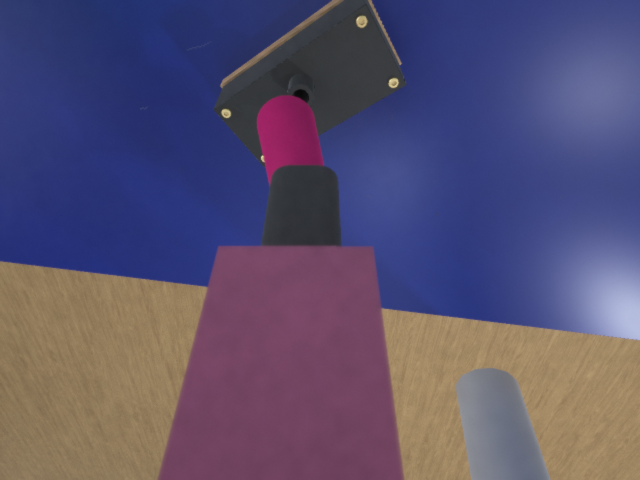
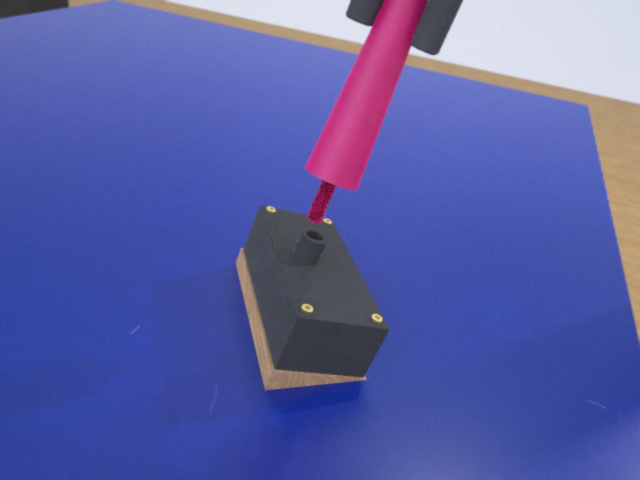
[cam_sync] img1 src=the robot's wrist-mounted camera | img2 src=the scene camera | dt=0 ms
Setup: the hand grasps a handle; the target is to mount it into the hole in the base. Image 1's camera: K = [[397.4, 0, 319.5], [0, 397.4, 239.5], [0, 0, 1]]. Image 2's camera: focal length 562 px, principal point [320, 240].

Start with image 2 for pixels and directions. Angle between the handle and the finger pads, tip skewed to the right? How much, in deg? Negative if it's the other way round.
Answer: 1

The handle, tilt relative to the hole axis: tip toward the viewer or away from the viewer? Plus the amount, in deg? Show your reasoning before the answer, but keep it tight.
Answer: If it were straight, the handle would be seen about 65° from end-on
It's seen about 75° from end-on
Its tail end leans 75 - 65 = 10° away from the viewer, so its tip points toward the viewer
=> 10° toward

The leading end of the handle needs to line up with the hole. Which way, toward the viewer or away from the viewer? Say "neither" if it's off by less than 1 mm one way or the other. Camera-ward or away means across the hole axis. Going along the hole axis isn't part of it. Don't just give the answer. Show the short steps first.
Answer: Image 2: tip at [313, 220], hole at [314, 235]
Image 1: tip at [281, 102], hole at [300, 97]
Let g be the gap along the axis, d the offset away from image 2's camera, and s the offset to the right in image 2
s ≈ -3.6 mm
In image 2 it looks 6.4 mm out along the axis: 0.9 g + 0.44 d = 6.4
In image 1 it looks -9.2 mm across the axis (right is positive): 0.97 d + 0.25 s = -9.2
Solving: g = 11.3 mm, d = -8.6 mm
=> Away

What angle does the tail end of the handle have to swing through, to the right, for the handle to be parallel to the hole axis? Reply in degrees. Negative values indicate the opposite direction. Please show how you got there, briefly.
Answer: Tip at [313, 220]
50 mm back along its center line: [354, 123]
If it were straight, that would be at [352, 126]
The difference has a component of 0.4 px to the right
At about 2.2 px/mm, that's 0.4 / 2.2 = 0.2 mm
Its tail end leans asin(0.2 / 50) = 0° that way
=> 0
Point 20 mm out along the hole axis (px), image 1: [299, 115]
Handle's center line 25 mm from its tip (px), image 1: [286, 126]
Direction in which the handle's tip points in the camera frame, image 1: [-0.16, -0.68, 0.72]
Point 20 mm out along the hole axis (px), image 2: [329, 201]
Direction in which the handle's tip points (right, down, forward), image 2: [-0.38, 0.88, 0.29]
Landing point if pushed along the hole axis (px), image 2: [305, 239]
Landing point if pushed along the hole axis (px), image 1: [283, 93]
